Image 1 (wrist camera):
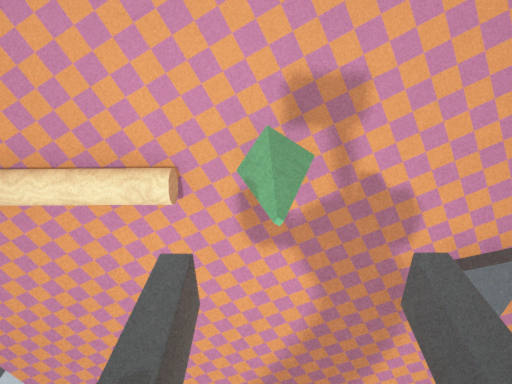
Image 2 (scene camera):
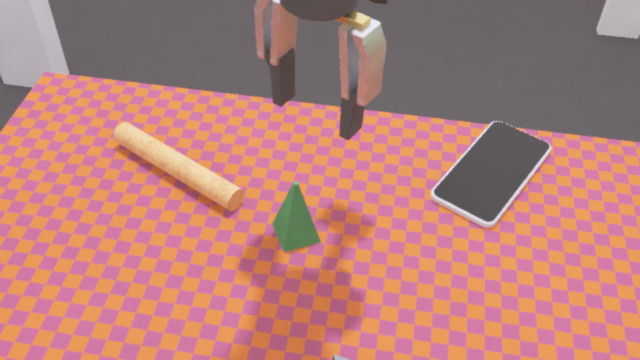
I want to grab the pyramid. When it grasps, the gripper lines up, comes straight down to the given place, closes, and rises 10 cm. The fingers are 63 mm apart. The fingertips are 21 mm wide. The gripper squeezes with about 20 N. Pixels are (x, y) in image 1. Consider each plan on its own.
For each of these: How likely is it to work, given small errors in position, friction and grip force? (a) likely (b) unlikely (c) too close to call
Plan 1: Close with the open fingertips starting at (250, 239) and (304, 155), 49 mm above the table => a
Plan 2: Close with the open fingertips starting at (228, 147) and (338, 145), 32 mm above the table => b
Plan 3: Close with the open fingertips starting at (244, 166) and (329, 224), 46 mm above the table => a
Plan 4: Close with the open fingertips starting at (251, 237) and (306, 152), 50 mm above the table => a
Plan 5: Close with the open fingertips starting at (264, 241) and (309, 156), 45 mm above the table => a
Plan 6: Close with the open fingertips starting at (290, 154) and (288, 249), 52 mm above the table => c
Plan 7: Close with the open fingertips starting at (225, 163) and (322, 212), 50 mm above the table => a
